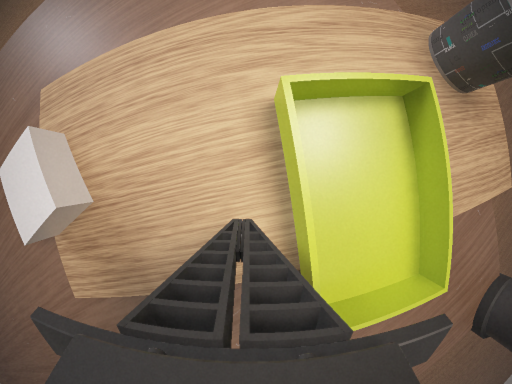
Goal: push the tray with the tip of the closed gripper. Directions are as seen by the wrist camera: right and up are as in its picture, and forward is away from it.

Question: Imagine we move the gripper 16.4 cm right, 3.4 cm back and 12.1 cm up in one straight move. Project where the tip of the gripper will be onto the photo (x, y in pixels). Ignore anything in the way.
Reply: (463, 56)

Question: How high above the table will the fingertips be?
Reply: 4.9 cm

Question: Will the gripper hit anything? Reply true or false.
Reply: true

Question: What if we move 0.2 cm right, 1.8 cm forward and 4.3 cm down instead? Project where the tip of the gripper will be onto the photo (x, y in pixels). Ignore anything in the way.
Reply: (246, 279)

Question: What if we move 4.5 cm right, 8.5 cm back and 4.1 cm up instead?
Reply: (392, 109)

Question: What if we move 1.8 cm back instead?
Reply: (240, 228)

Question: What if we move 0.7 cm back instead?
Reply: (241, 225)
